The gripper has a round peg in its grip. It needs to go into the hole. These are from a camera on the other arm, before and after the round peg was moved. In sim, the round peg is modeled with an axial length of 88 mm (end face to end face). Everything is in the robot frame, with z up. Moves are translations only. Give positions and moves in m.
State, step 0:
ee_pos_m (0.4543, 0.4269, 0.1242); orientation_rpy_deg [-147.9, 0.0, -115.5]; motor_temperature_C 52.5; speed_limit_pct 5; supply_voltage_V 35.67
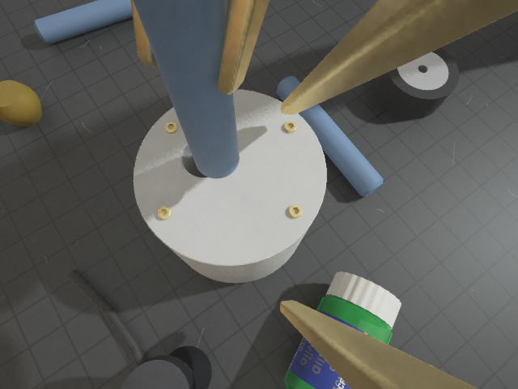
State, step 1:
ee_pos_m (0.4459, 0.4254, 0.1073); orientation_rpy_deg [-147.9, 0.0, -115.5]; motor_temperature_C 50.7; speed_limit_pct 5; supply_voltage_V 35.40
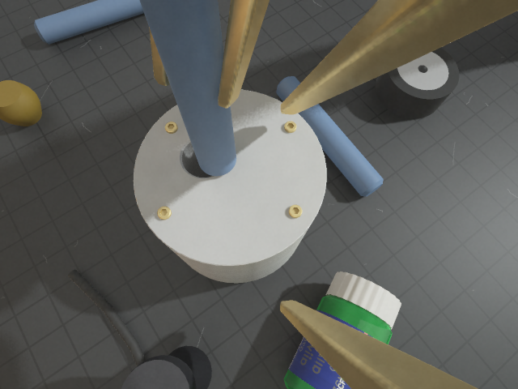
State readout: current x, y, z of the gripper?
(0.4459, 0.4254, 0.1073)

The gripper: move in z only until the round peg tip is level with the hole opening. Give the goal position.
(0.4459, 0.4254, 0.1071)

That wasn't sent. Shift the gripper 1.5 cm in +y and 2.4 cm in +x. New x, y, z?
(0.4699, 0.4404, 0.1073)

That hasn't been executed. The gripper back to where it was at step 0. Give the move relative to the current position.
(0.0084, 0.0015, 0.0169)
